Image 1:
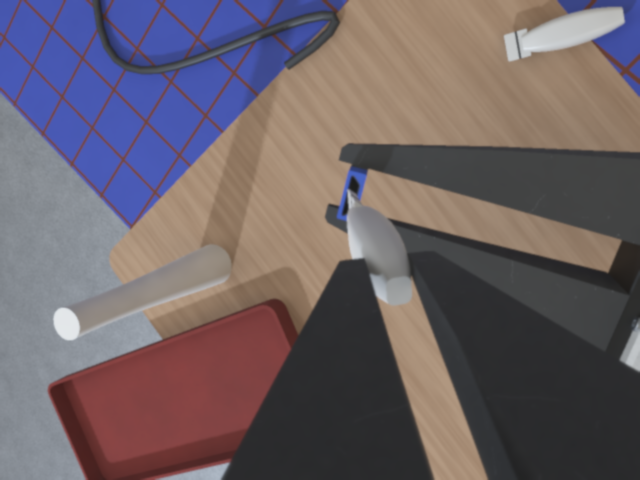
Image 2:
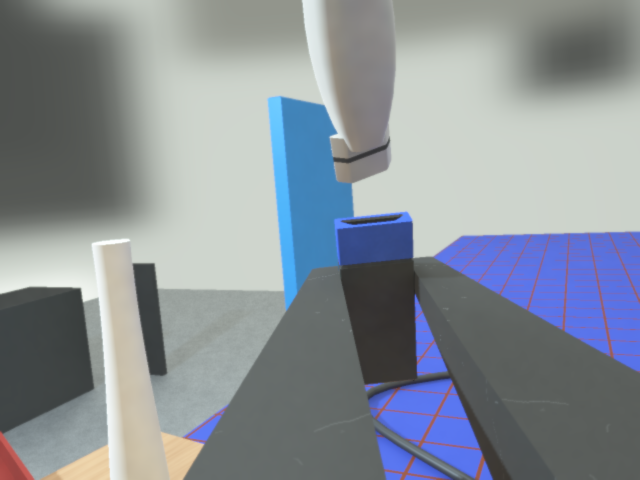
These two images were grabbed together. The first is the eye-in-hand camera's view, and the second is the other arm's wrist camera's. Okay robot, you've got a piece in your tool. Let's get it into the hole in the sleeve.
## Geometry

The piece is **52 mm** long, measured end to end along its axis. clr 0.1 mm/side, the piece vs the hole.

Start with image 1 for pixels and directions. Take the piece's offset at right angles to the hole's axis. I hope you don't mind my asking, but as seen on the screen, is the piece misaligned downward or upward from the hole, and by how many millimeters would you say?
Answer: Downward, 1.1 mm
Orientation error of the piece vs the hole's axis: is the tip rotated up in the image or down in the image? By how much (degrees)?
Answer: 8° up
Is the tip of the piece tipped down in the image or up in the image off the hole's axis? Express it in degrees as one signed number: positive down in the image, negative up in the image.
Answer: -8
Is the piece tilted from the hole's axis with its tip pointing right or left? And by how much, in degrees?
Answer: 16° left
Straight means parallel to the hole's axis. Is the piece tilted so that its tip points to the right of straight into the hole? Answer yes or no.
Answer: no
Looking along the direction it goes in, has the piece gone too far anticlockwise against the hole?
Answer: Yes
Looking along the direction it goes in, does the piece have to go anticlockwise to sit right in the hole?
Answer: No
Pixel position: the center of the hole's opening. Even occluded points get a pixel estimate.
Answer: [351, 196]
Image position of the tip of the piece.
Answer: [353, 207]
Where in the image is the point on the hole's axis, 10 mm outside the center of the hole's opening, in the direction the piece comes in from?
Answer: [349, 203]
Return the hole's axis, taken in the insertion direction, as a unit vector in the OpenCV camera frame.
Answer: [0.12, -0.28, 0.95]
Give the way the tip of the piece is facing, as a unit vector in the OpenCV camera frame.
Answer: [-0.15, -0.42, 0.90]
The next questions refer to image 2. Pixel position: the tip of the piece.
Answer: [367, 173]
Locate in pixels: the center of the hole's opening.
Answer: [372, 220]
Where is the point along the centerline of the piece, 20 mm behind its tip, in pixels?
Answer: [356, 86]
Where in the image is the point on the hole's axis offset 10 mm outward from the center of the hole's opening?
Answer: [370, 176]
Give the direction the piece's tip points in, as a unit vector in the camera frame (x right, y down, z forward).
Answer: [0.15, 0.76, 0.64]
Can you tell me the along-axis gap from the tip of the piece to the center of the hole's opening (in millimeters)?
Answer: 11.2
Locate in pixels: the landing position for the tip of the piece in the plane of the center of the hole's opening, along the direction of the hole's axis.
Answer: [370, 222]
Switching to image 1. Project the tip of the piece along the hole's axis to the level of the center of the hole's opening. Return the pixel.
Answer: [355, 200]
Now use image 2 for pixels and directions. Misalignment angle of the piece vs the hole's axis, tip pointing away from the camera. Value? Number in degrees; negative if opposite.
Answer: 18
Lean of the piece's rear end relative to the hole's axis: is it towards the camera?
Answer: yes
